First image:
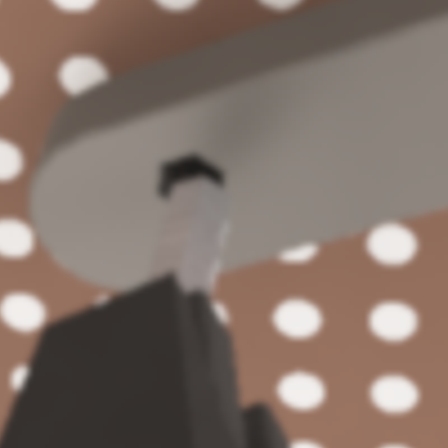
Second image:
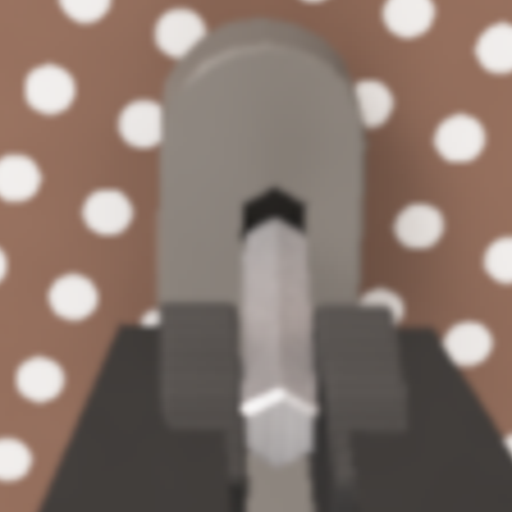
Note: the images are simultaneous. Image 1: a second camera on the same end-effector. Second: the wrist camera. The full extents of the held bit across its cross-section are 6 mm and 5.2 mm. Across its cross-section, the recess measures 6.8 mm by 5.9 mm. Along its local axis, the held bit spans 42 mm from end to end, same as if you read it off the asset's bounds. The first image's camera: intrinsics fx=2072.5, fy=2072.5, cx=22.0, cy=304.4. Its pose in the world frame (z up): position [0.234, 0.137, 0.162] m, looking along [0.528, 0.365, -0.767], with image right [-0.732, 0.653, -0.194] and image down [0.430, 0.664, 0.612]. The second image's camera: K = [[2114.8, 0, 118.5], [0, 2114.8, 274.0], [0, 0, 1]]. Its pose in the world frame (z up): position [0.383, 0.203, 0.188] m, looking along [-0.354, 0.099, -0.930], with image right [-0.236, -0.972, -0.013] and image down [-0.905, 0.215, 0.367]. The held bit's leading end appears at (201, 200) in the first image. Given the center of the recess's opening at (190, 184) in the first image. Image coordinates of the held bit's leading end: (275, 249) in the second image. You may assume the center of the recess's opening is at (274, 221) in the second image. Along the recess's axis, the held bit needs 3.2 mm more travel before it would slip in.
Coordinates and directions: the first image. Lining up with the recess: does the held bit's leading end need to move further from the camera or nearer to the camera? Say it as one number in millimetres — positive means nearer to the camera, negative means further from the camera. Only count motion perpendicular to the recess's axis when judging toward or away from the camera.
-0.8
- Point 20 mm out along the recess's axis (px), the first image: (158, 321)
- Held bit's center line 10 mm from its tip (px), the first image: (183, 273)
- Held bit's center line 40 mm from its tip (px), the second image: (279, 422)
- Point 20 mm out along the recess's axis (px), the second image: (287, 306)
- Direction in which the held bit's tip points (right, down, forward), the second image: [0.06, -0.32, 0.95]
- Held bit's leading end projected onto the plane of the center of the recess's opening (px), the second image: (273, 237)
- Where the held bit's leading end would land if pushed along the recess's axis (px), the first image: (205, 179)
